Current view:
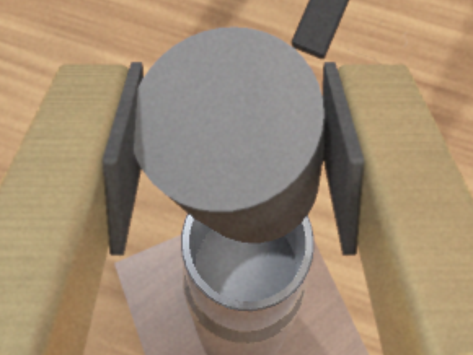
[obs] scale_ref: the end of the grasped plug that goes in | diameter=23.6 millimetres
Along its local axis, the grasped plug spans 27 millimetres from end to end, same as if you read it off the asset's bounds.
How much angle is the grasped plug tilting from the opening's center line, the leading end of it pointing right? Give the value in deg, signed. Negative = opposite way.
10
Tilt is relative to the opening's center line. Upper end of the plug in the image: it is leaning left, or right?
left
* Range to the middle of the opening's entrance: 15.5 cm
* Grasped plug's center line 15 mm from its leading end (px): (239, 145)
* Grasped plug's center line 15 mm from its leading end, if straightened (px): (257, 143)
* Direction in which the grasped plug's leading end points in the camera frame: [0.17, 0.49, 0.86]
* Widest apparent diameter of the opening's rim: 119 px
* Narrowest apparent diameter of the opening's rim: 116 px
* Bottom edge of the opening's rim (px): (248, 301)
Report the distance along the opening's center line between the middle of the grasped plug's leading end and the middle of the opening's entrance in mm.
Hard to tell when looking along the axis: about 32 to 48 mm. A look from the side would help.
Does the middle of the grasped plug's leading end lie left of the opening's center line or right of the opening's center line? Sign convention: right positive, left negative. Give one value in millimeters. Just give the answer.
0.5
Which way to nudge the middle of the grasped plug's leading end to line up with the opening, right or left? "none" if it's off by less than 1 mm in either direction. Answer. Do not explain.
none
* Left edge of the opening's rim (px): (189, 239)
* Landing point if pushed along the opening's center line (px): (249, 236)
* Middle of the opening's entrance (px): (247, 239)
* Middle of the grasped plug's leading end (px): (254, 177)
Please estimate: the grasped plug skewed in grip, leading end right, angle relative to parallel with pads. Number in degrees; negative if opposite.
10
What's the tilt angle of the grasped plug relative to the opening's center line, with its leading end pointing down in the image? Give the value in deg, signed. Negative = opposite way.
-1
